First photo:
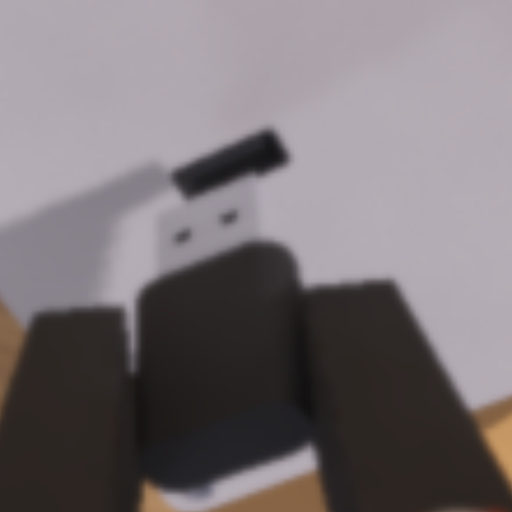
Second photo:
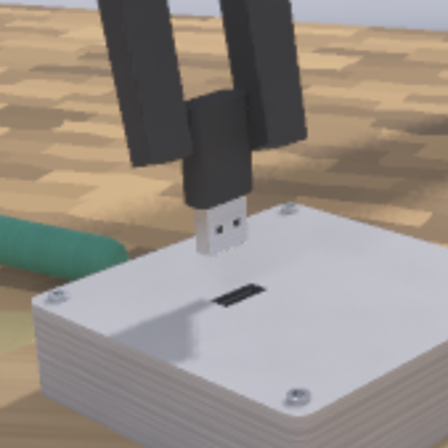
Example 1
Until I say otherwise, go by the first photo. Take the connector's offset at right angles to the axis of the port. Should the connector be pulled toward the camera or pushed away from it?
pushed
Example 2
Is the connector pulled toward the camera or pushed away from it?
pulled
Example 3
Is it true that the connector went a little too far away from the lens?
No
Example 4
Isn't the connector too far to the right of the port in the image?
No
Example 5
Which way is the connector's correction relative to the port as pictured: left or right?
Right
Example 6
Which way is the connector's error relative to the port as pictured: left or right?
Left
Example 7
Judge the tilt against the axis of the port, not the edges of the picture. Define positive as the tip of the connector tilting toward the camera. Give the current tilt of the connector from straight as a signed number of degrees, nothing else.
2
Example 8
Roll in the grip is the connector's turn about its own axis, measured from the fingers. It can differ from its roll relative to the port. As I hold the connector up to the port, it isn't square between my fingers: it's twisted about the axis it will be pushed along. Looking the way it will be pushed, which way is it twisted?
Counterclockwise
